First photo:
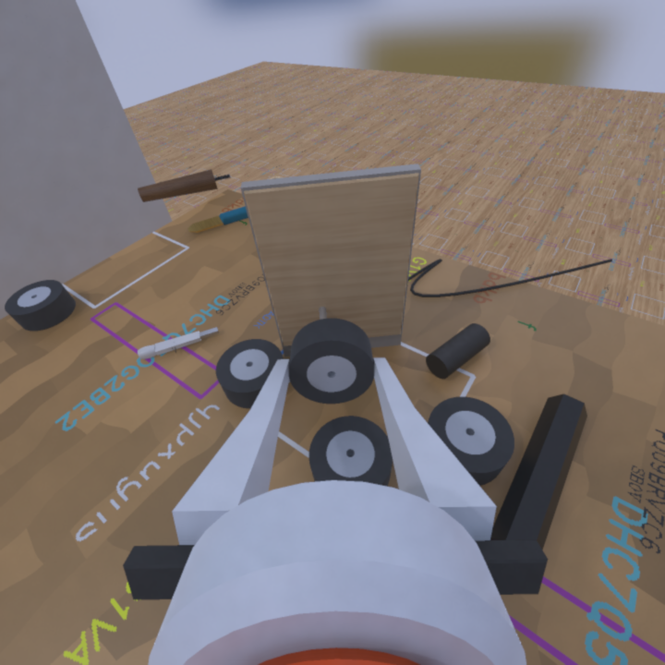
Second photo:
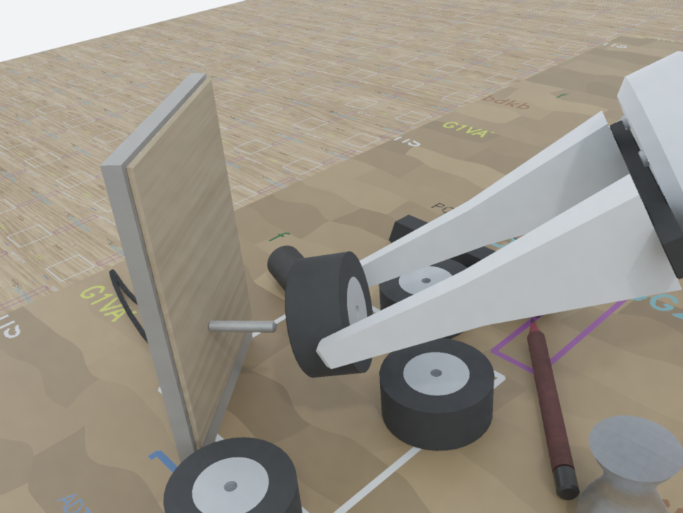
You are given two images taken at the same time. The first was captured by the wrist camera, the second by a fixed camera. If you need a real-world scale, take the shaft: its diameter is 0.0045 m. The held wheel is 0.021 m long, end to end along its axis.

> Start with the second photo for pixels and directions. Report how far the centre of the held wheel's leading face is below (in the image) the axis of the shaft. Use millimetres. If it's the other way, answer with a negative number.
-3.7
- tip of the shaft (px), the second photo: (276, 326)

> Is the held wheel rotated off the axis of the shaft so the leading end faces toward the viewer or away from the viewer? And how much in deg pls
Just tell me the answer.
away, 8.8 degrees

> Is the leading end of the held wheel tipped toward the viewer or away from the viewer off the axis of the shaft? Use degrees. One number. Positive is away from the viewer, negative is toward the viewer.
+8.8
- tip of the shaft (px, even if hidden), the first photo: (325, 338)

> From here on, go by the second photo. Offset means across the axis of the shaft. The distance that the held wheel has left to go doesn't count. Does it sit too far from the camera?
Yes.
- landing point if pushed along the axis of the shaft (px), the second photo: (276, 317)
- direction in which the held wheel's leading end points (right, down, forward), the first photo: [-0.01, -0.60, 0.80]
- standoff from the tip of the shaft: 11.9 mm
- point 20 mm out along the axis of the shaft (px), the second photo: (326, 327)
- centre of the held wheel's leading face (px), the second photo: (306, 317)
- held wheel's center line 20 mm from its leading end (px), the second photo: (355, 311)
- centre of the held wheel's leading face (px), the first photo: (331, 350)
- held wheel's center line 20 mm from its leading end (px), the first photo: (331, 373)
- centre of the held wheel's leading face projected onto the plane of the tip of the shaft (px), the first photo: (329, 335)

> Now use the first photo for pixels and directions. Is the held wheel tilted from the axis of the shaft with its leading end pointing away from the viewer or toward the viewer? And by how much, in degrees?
away, 10.8 degrees

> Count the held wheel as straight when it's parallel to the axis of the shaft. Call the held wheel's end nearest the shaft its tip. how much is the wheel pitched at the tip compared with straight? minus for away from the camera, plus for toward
-10.8°
